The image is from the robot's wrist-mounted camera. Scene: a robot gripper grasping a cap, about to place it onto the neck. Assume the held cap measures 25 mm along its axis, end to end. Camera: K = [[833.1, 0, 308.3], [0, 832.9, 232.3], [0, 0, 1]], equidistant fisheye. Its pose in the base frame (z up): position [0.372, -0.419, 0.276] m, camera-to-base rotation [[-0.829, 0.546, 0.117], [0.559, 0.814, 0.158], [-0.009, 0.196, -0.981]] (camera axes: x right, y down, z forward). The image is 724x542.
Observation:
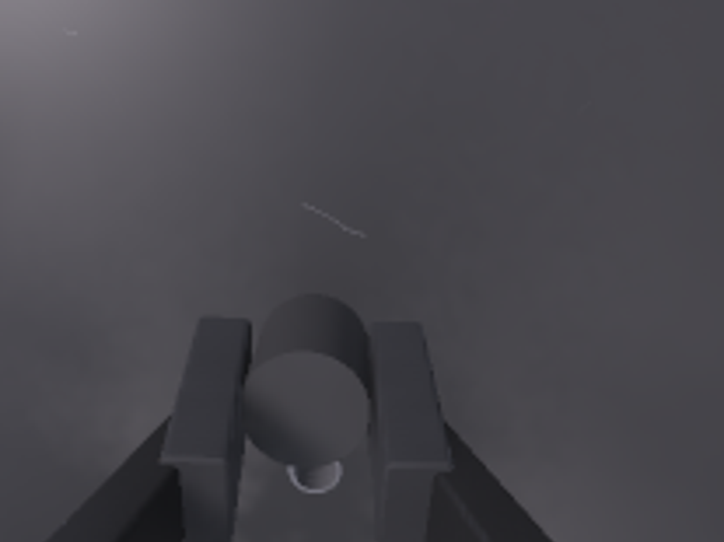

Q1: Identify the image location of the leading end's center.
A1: x=313, y=344
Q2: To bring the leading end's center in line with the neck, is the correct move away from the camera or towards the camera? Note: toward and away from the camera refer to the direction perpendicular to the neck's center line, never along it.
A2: Away
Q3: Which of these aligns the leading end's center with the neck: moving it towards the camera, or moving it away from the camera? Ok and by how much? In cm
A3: 4.28 cm away
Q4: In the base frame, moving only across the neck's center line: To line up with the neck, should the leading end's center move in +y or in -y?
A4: +y
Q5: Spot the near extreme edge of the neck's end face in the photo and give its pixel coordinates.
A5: x=315, y=448
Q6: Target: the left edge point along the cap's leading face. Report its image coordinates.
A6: x=260, y=343
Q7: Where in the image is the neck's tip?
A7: x=315, y=471
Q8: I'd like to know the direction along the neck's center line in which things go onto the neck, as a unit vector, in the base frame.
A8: [0.00, 0.00, -1.00]
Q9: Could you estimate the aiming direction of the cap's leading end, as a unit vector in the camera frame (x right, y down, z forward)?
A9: [0.06, -0.23, 0.97]
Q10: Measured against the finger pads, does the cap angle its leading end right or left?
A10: Right
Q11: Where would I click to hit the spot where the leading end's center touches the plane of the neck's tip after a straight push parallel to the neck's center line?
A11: x=314, y=287
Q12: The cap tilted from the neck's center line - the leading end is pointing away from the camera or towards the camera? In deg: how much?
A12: 2.3 degrees towards
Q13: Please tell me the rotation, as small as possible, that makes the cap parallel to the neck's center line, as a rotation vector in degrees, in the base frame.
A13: [0, -4, 0]
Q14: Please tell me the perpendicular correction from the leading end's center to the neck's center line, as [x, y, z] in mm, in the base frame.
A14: [23.6, 35.7, 0.0]
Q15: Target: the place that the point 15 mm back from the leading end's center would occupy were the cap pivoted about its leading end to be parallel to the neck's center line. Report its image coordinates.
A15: x=313, y=377
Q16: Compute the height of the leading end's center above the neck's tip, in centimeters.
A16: 3.65
